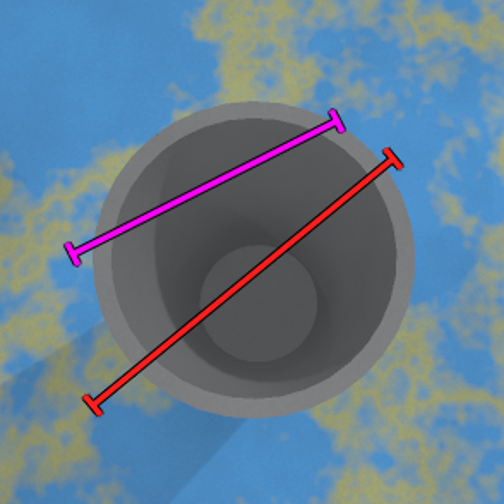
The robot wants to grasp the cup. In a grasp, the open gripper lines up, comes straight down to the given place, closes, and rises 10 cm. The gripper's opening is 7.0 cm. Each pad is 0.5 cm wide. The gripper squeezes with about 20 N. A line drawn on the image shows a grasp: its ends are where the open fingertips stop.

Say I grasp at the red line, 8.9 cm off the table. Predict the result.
The fingers miss it, and close on air.
